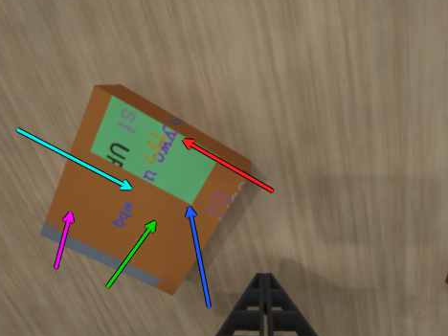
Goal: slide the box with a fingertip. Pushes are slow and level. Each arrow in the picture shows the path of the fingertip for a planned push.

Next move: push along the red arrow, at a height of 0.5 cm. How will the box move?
It slides, and turns counterclockwise by about 35° (seen from above).
